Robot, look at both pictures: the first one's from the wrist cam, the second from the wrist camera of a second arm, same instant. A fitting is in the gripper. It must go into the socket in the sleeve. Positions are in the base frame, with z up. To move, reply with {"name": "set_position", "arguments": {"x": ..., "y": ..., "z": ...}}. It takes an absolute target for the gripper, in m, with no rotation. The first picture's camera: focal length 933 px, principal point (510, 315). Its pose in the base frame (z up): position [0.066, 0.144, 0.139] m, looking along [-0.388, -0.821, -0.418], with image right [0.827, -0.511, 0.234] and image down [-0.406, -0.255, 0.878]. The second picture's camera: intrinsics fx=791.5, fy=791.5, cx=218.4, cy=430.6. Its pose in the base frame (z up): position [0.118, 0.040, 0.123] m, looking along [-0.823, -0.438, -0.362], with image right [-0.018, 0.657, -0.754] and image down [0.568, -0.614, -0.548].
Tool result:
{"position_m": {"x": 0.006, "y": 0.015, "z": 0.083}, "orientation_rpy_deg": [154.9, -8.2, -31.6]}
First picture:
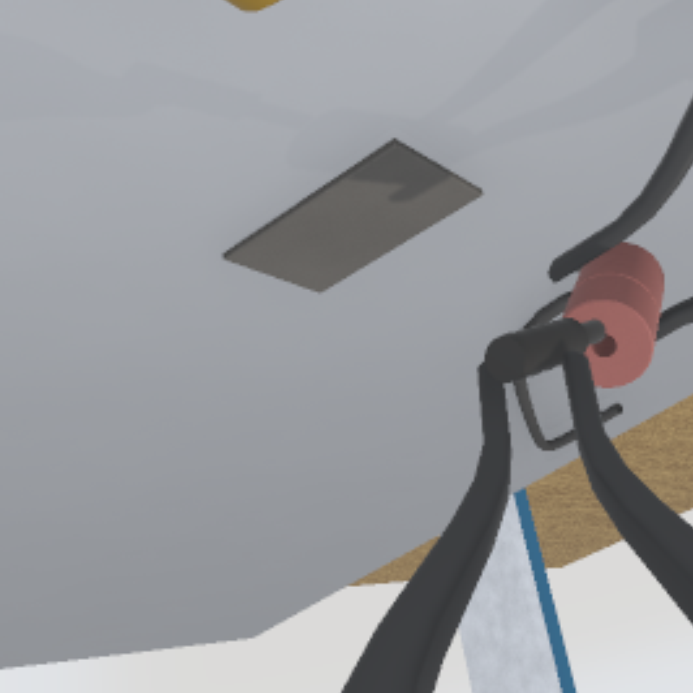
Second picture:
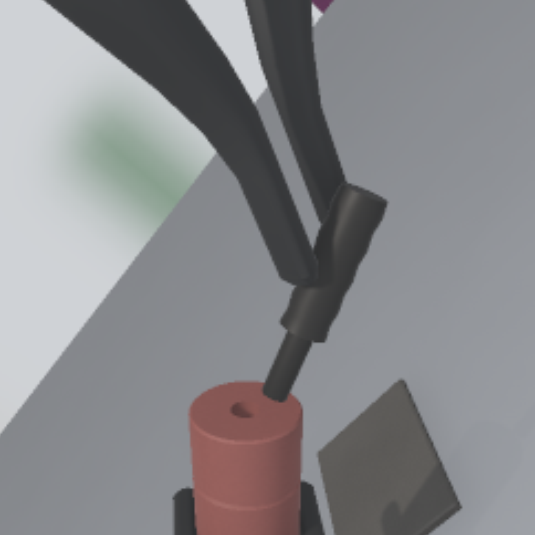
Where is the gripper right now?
{"x": 0.006, "y": 0.015, "z": 0.083}
